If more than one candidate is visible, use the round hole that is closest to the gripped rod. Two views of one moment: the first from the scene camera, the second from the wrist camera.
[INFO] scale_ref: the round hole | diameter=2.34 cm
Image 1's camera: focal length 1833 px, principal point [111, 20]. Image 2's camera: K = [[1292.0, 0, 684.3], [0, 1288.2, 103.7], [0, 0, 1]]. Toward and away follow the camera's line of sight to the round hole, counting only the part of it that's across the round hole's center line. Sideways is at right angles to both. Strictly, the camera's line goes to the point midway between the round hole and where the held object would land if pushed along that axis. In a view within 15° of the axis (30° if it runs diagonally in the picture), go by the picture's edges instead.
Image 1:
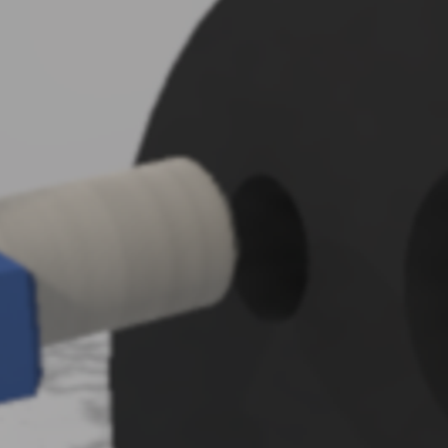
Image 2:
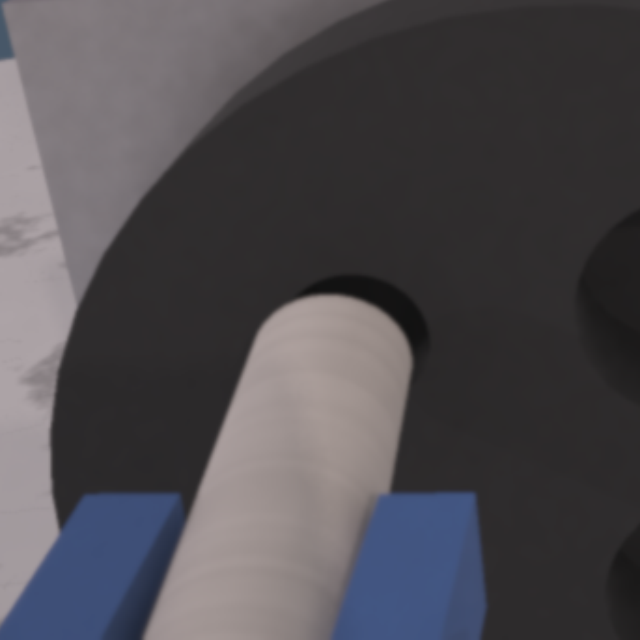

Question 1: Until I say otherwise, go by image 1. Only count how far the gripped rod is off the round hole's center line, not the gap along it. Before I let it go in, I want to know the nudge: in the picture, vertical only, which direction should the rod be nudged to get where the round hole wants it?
Down

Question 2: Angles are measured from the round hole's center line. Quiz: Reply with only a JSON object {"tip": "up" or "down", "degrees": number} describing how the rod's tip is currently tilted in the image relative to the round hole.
{"tip": "up", "degrees": 6}

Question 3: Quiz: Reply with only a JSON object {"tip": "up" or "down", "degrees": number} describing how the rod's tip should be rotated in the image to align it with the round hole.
{"tip": "down", "degrees": 6}
